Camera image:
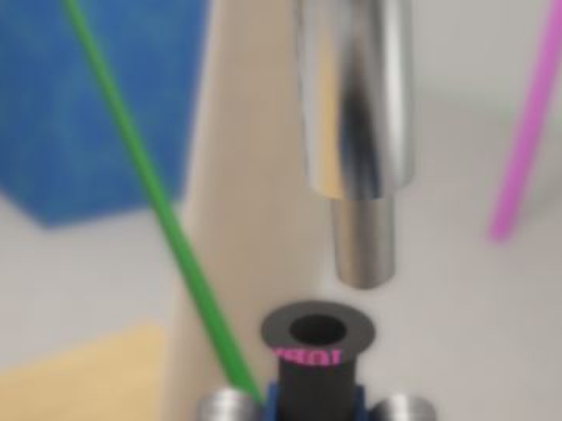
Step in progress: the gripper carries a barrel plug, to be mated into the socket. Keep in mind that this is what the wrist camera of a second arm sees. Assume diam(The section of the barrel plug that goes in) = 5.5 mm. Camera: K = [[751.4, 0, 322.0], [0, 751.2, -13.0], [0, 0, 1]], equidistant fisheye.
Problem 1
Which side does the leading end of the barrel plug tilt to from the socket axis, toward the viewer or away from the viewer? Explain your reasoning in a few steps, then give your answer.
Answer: If it were straight, the barrel plug would be seen about 59° from end-on
It's seen about 53° from end-on
Its tail end leans 59 - 53 = 6° toward the viewer, so its leading end points away from the viewer
So: away

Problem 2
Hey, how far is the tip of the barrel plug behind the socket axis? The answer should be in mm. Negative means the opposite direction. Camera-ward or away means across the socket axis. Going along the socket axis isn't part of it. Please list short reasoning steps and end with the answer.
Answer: Leading end at x=365, y=278, socket at x=318, y=330
Gap along the axis ≈ 8.6 mm
Pushed straight in, it lands at x=361, y=353
Its miss has a component of 22.1 px toward the viewer
Scale that way ≈ 5.86 px/mm
Offset = 22.1 / 5.86 = 3.8 mm
So: -3.8

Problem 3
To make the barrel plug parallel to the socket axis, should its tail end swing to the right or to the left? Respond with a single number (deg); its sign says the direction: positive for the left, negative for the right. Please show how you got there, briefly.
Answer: Leading end at x=365, y=278
20 mm back along its center line: x=356, y=72
If it were straight, that would be at x=375, y=64
The difference has a component of 20.0 px to the left
At about 12.53 px/mm, that's 20.0 / 12.53 = 1.6 mm
Its tail end leans asin(1.6 / 20) = 5° that way, so its leading end points to the right
So: -5
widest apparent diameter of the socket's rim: 58 px
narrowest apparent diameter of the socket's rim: 32 px
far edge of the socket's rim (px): x=319, y=314
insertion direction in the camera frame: [-0.02, 0.99, 0.15]
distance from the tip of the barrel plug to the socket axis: 5.7 mm
